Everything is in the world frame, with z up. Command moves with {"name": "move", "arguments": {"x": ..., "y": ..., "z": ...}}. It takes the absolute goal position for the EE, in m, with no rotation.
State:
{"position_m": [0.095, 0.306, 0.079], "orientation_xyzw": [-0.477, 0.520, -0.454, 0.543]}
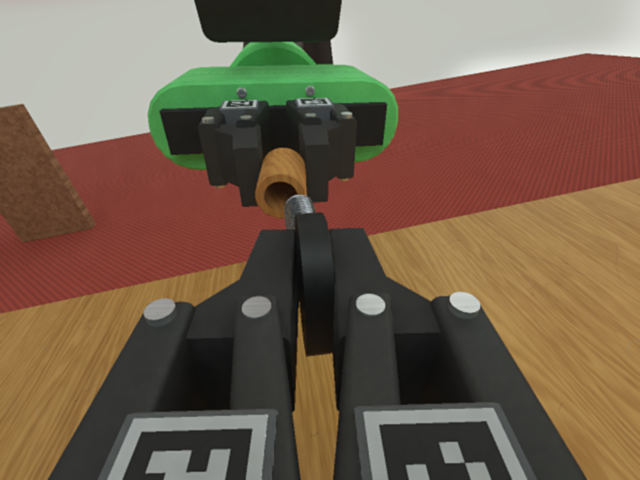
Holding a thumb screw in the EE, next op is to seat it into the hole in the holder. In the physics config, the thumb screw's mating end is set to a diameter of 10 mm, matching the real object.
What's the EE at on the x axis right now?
0.095

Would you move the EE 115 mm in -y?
{"name": "move", "arguments": {"x": 0.095, "y": 0.191, "z": 0.079}}
